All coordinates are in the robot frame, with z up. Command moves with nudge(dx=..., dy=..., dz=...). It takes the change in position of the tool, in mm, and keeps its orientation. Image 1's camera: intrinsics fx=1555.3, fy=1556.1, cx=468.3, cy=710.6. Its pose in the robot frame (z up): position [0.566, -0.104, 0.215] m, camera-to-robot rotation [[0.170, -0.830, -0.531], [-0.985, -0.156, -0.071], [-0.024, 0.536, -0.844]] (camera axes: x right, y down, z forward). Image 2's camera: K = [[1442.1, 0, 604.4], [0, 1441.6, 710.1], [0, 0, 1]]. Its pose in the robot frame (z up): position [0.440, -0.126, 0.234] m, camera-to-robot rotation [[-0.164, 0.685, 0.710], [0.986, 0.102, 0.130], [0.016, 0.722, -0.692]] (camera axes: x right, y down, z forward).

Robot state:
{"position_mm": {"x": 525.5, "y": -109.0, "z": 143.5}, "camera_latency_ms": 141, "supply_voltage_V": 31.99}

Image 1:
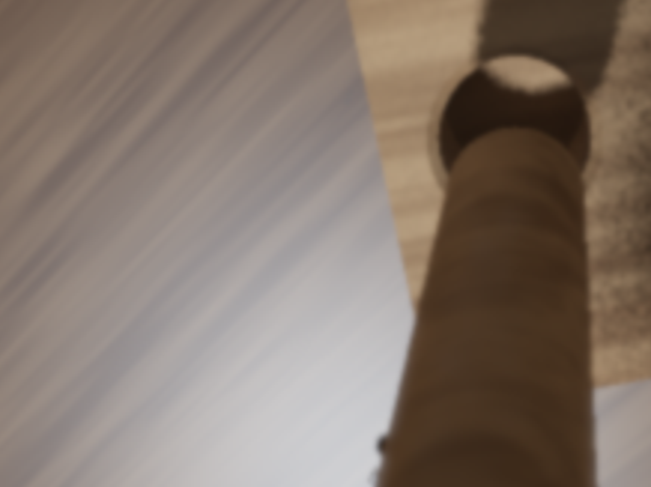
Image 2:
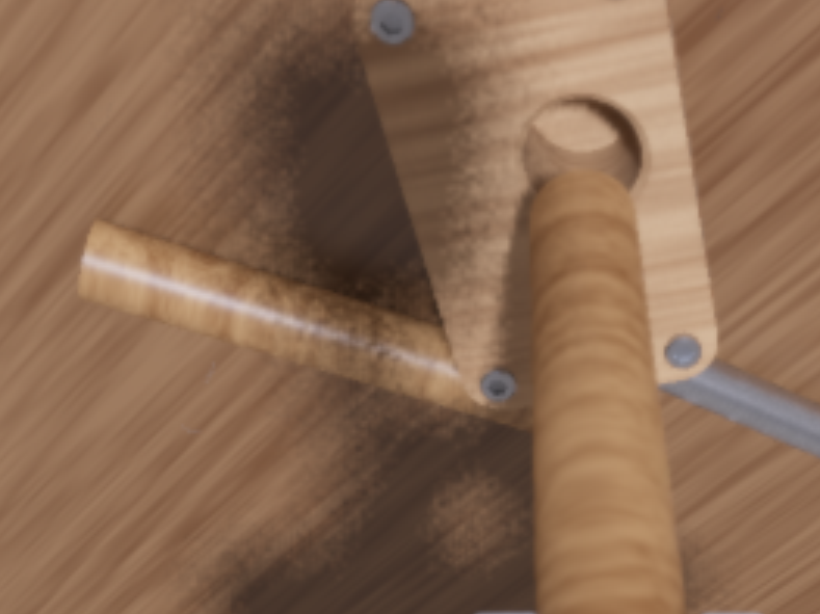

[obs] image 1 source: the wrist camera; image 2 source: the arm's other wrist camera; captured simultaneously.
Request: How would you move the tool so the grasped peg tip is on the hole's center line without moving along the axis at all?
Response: nudge(dx=1.3, dy=0.2, dz=0.0)

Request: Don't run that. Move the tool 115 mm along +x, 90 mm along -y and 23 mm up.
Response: nudge(dx=115.0, dy=-90.0, dz=23.0)

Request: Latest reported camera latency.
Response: 141 ms
